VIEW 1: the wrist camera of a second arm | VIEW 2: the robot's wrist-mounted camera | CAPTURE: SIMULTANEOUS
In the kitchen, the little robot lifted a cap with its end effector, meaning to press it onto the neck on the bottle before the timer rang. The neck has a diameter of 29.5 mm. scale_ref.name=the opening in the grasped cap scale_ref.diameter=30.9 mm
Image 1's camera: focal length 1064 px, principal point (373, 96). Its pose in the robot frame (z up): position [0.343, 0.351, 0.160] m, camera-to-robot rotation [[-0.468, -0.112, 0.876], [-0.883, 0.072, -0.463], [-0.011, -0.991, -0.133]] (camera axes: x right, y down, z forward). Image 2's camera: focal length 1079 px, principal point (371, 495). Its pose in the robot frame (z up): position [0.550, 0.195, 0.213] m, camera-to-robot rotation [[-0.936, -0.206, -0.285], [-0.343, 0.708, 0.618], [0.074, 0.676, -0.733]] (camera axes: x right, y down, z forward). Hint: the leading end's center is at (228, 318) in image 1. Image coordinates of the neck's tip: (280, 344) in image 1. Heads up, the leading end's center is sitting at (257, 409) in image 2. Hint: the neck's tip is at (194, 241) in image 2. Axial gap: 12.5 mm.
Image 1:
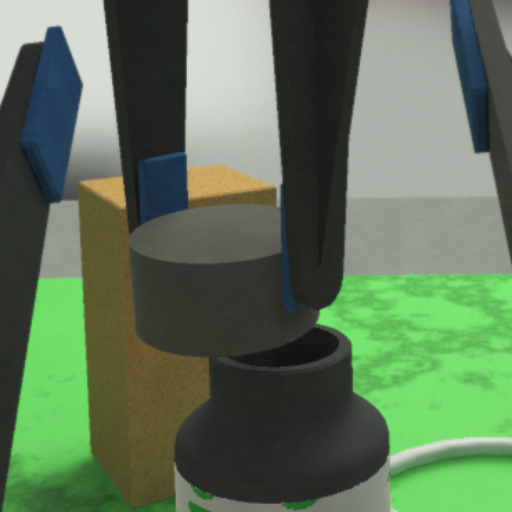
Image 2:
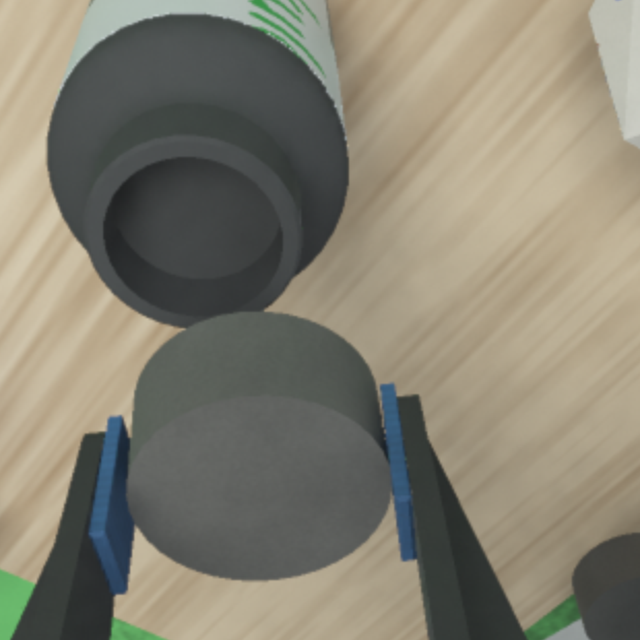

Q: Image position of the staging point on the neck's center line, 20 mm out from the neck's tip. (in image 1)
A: (278, 250)
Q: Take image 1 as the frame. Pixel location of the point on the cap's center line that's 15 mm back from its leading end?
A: (224, 241)
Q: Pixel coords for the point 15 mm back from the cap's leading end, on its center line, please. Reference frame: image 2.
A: (260, 485)
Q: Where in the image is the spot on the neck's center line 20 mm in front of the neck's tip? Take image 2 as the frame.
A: (186, 323)
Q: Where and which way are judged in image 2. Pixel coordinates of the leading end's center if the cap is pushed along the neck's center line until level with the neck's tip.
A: (257, 357)
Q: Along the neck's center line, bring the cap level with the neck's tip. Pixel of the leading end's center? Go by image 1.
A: (230, 382)
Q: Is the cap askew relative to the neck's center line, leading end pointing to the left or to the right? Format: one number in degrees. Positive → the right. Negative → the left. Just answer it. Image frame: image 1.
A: 1
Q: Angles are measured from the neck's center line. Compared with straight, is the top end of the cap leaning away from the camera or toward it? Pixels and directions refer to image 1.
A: Toward
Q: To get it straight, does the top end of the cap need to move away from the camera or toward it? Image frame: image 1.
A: Away
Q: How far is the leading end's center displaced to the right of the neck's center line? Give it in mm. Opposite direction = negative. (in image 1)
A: -10.0
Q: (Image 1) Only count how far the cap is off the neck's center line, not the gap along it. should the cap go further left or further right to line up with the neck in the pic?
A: further right
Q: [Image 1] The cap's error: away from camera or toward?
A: Toward the camera.
